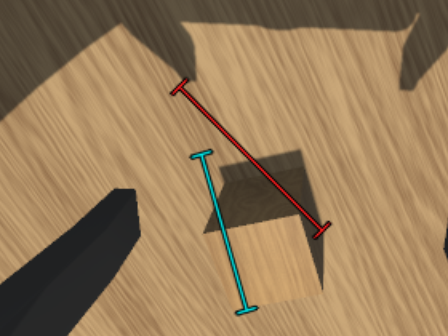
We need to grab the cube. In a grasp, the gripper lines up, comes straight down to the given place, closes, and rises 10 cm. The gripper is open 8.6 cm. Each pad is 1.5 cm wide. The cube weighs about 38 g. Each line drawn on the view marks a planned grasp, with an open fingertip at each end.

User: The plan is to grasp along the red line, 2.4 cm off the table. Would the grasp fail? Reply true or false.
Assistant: true
